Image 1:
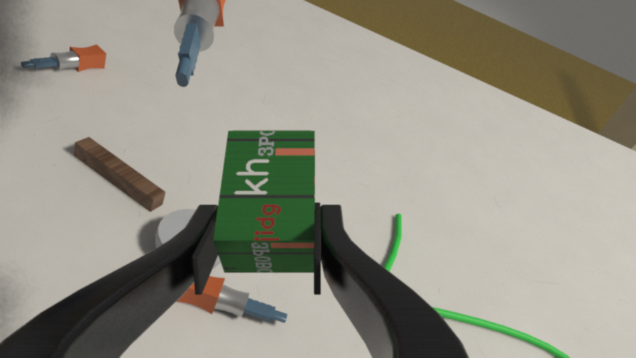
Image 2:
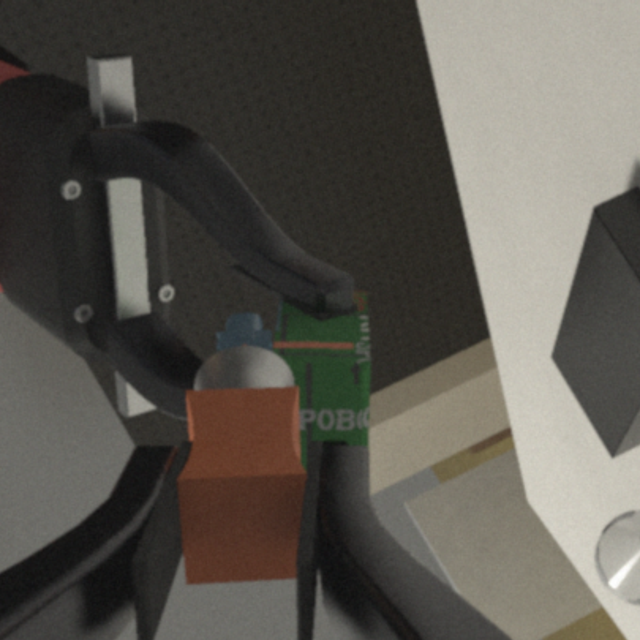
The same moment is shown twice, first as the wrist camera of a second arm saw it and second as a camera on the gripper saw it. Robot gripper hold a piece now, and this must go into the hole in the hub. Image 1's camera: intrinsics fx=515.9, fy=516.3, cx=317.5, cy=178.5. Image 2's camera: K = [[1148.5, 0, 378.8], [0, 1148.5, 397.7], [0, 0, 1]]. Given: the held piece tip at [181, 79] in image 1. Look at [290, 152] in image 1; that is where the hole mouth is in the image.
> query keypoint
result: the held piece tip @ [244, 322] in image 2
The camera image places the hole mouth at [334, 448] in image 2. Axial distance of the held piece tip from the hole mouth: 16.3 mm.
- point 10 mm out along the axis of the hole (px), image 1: [291, 128]
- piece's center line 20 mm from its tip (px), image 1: [192, 41]
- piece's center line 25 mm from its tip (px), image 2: [244, 389]
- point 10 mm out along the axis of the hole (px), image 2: [334, 475]
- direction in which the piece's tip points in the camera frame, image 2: [-0.11, -0.45, 0.89]
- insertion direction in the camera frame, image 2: [-0.03, -0.45, 0.89]
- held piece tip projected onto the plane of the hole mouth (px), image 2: [251, 286]
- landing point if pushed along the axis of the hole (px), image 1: [173, 119]
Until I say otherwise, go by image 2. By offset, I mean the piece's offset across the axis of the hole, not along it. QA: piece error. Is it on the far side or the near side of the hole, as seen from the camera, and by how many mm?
Near side, 31.7 mm
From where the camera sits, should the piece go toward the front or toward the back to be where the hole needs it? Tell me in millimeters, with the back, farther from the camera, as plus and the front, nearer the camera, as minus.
+31.7 mm
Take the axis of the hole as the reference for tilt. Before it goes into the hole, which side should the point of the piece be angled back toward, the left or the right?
It should be angled back toward the right.
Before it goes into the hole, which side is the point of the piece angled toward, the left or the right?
It's angled toward the left.
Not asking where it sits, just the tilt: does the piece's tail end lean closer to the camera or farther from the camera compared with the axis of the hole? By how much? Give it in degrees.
0°
